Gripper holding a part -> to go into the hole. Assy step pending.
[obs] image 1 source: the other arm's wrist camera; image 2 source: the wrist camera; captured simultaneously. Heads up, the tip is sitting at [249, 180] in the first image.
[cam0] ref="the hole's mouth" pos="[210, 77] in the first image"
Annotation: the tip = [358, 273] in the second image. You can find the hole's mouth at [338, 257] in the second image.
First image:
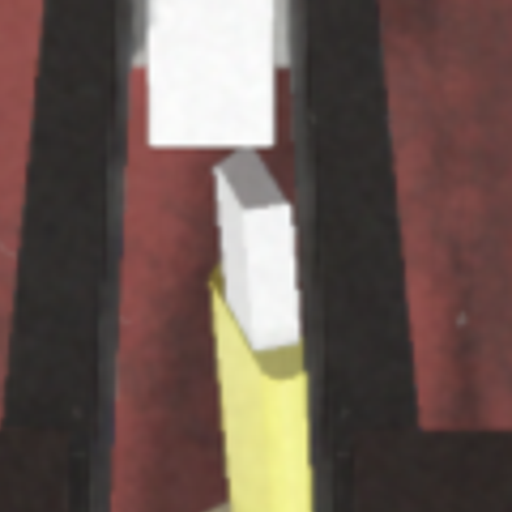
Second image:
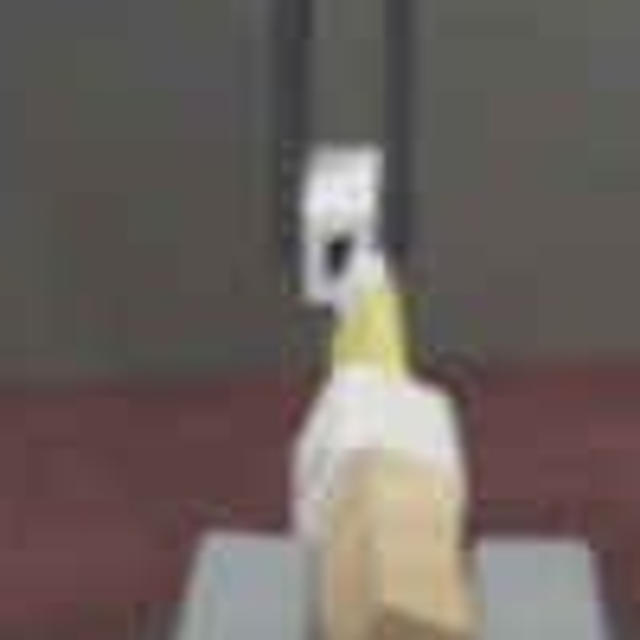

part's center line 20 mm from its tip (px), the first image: [263, 358]
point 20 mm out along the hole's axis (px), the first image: [210, 263]
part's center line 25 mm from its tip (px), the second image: [365, 353]
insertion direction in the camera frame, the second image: [0.02, -0.33, 0.94]
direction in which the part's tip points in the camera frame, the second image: [-0.05, -0.33, 0.94]
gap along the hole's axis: 9.2 mm
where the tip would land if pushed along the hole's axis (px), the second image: [360, 248]
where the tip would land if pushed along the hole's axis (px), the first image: [250, 92]
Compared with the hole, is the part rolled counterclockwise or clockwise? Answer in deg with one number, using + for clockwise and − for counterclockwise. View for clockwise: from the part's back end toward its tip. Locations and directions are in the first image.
25
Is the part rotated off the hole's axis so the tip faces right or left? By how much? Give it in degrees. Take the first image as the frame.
4° left
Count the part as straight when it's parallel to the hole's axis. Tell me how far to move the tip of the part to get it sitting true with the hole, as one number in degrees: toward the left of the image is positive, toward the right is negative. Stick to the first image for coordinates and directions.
-4°
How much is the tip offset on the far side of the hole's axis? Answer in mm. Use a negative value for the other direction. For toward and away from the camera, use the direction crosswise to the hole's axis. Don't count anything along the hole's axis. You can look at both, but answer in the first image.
-1.4
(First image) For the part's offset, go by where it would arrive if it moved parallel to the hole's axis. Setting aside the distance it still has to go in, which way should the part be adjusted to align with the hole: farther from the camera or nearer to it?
Farther
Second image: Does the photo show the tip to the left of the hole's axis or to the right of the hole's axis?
right
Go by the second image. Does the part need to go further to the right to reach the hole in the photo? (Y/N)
N
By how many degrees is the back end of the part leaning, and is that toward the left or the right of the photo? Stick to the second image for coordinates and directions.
4°, toward the right.
